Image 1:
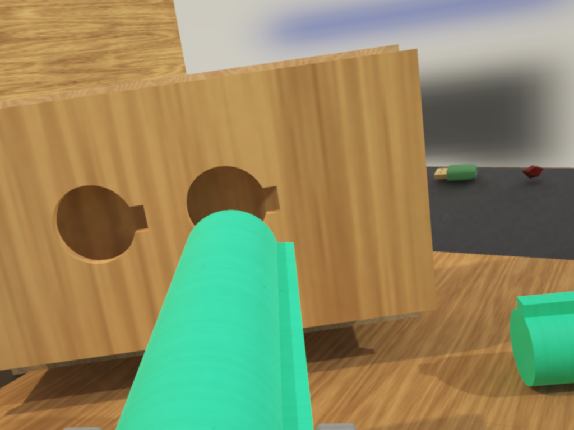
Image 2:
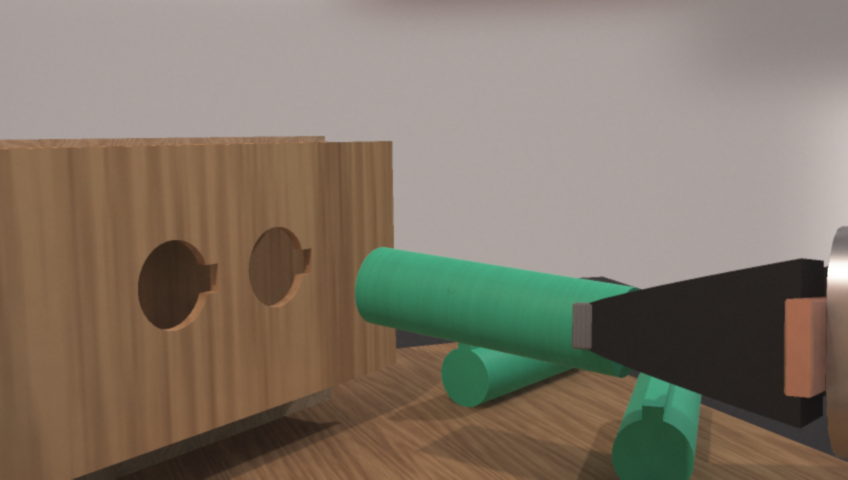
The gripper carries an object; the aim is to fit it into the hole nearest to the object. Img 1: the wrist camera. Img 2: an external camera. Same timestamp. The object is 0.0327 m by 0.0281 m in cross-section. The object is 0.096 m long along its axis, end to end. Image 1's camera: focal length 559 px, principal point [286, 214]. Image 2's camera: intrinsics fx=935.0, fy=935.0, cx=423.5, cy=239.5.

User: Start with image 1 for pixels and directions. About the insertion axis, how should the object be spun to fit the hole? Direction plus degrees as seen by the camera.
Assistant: CCW 8°
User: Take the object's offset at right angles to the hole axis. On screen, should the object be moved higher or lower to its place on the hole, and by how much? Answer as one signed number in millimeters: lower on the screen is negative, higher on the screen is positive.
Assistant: +3.6 mm
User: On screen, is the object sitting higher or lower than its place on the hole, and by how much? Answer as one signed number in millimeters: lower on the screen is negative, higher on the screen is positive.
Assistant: -3.6 mm
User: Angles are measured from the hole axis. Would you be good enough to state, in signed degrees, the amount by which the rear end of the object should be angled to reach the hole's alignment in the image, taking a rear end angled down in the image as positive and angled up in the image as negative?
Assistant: -4°
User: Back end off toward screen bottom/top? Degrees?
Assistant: Toward screen bottom, 4°
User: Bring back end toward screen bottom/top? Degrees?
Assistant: Toward screen top, 4°
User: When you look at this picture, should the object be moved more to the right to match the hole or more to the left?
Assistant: left
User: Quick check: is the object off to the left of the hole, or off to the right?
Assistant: It's off to the right.
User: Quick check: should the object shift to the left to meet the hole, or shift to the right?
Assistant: It should shift to the left.
